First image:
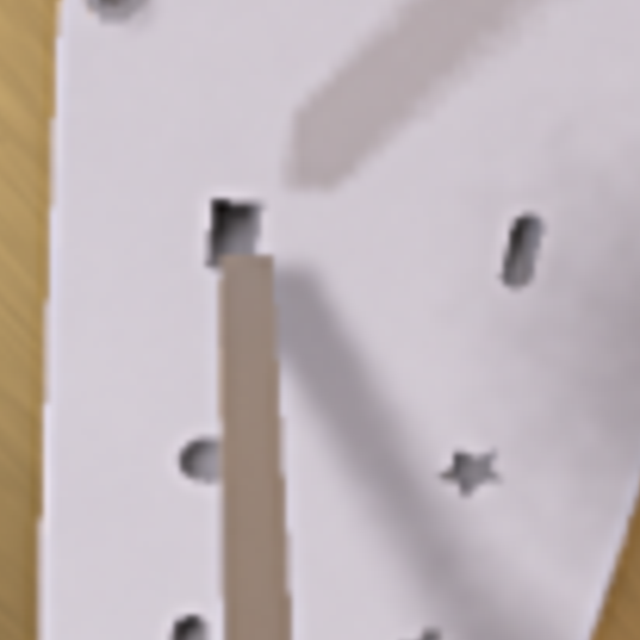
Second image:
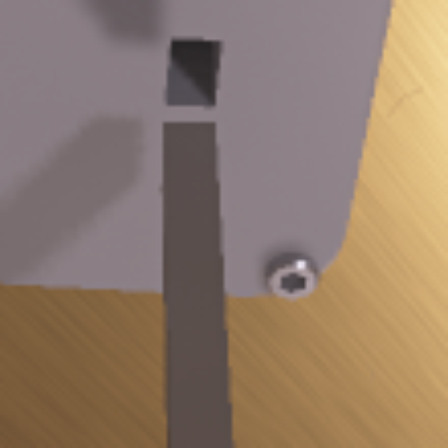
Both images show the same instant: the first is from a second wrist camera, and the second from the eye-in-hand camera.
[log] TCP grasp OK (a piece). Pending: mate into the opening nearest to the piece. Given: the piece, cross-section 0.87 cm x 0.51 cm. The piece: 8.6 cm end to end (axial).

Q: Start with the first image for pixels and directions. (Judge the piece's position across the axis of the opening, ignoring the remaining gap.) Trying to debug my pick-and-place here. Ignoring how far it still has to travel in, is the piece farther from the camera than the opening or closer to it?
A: Closer

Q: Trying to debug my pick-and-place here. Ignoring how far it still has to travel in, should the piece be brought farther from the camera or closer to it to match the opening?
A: Farther

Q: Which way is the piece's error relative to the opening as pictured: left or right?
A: Right

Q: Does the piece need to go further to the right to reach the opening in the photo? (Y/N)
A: N

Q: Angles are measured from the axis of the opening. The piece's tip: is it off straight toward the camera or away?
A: Toward, by 2°.
